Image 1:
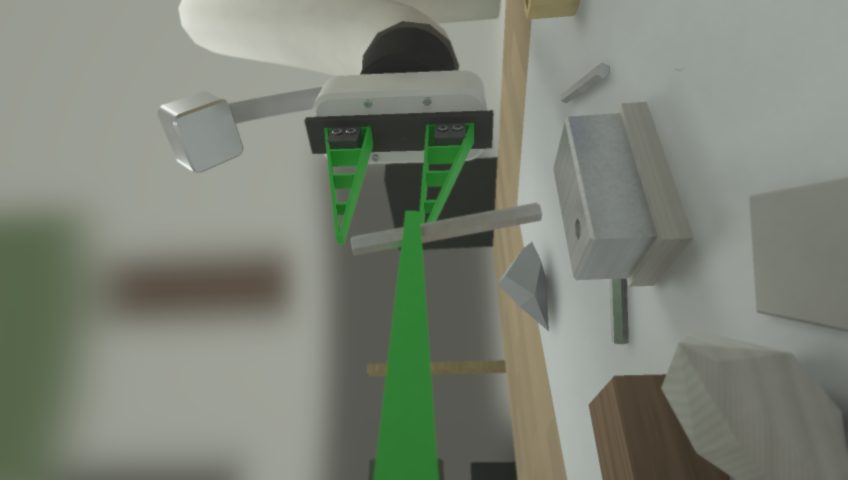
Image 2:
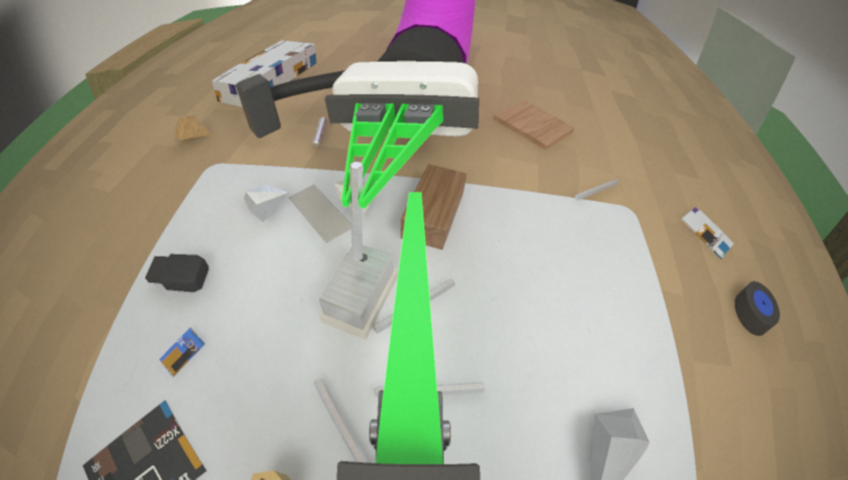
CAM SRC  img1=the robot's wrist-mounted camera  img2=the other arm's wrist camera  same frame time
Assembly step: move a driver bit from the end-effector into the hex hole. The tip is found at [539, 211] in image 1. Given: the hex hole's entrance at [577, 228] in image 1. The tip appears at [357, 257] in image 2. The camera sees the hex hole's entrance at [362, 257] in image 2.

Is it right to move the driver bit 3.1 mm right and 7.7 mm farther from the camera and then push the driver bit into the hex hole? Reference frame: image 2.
Not yet. Swing the driver bit's back end 5° left and 8° closer to the camera, pivoting on its tip. Roll it 13° clockwise, as seen from its back end. Then make that move, and push it straight in.
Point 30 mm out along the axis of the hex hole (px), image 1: [480, 233]
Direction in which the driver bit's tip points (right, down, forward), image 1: [0.98, -0.18, 0.01]
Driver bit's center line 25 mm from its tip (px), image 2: [356, 224]
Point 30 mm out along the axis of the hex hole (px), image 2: [358, 224]
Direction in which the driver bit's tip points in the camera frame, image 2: [-0.10, 0.75, 0.65]
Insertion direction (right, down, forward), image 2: [-0.05, 0.65, 0.76]
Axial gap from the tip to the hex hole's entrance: 10.4 mm
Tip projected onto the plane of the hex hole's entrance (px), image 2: [358, 268]
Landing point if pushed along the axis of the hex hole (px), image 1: [572, 209]
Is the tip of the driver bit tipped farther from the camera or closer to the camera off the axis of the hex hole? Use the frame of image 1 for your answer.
Farther
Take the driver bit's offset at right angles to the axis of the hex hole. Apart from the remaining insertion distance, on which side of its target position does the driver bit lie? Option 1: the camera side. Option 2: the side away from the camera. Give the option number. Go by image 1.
2
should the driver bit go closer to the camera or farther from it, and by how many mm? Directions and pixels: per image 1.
closer to the camera, 5.5 mm
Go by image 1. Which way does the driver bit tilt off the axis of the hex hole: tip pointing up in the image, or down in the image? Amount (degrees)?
8° up
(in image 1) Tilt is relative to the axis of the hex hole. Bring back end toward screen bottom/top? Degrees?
Toward screen top, 8°
